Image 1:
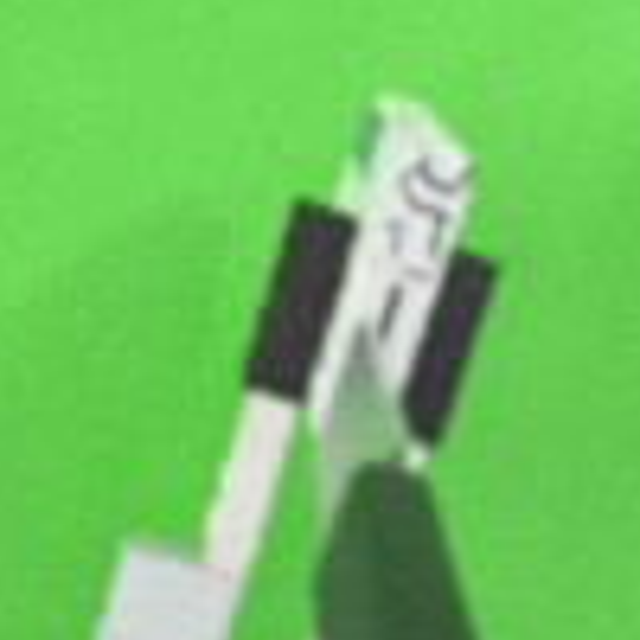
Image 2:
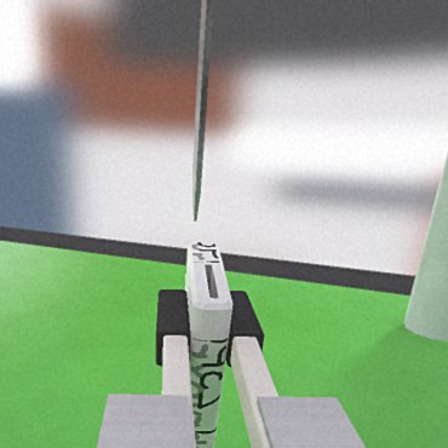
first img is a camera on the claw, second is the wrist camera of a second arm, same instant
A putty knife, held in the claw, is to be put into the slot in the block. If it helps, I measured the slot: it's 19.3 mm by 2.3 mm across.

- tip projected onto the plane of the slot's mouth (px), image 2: (190,279)
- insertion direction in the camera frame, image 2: [-0.03, 0.85, 0.52]
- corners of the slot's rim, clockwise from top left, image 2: (204,264), (212,264), (218,298), (210,298)
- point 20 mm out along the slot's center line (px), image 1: (385,387)
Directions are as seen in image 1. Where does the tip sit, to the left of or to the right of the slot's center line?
left
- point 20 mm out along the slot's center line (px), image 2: (217,211)
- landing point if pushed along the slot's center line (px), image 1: (333,341)
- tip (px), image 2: (194,212)
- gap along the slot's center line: 20 mm
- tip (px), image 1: (340,373)
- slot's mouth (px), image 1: (375,354)
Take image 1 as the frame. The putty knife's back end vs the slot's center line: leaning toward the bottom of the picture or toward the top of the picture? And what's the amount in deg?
0.7° down
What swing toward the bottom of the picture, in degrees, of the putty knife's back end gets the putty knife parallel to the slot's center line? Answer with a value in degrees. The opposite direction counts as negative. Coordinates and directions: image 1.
-0.7
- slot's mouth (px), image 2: (211,280)
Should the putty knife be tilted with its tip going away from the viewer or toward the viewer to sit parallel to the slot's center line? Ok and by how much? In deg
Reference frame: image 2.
0.7° toward
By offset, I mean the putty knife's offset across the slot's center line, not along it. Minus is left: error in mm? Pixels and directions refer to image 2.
-6 mm
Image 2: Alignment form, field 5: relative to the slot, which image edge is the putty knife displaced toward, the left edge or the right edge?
Left edge
